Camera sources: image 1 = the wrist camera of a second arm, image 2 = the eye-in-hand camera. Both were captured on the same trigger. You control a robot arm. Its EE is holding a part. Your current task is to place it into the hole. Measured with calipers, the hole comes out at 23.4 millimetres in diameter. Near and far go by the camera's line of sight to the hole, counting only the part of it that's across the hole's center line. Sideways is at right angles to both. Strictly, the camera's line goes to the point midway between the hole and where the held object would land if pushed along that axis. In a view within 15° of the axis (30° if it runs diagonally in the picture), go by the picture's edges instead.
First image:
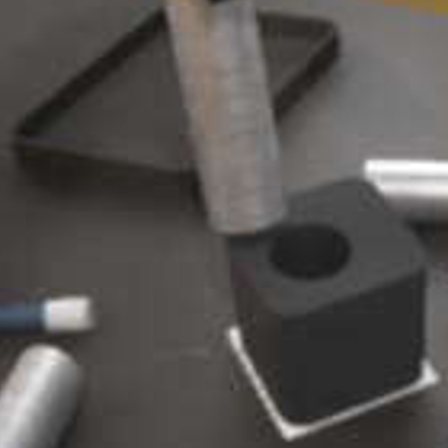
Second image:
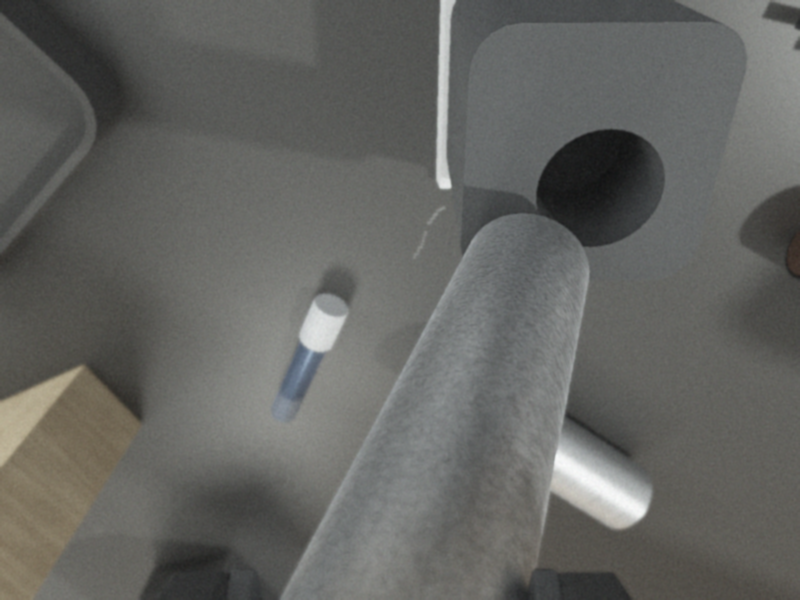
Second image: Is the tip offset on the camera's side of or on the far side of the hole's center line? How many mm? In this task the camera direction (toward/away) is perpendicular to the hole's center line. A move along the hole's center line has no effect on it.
4.4 mm to the far side
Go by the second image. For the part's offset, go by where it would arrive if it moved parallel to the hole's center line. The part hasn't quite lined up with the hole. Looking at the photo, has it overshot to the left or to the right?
It has overshot to the left.
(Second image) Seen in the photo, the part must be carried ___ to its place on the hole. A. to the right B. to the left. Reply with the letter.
A
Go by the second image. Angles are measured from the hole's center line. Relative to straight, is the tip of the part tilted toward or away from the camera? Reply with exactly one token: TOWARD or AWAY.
AWAY
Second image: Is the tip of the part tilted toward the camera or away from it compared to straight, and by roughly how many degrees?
Away from the camera, 10°
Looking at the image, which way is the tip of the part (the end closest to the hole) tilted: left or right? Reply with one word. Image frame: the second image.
right
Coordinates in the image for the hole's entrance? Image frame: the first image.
(310, 251)
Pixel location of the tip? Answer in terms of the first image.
(249, 215)
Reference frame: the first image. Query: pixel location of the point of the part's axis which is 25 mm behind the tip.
(233, 131)
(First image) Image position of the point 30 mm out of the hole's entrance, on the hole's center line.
(304, 167)
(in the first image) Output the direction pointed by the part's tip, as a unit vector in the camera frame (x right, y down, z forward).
[0.12, 0.90, 0.41]
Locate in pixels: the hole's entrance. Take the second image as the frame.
(599, 191)
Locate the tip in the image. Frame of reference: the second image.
(525, 270)
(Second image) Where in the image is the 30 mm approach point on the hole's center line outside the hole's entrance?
(653, 276)
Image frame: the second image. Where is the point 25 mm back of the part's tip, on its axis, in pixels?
(498, 346)
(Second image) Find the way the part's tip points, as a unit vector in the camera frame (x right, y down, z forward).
[0.32, -0.50, 0.80]
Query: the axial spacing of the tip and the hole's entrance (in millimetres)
7.6
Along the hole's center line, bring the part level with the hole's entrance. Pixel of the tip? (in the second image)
(519, 250)
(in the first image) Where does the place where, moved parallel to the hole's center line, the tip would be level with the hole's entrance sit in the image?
(251, 235)
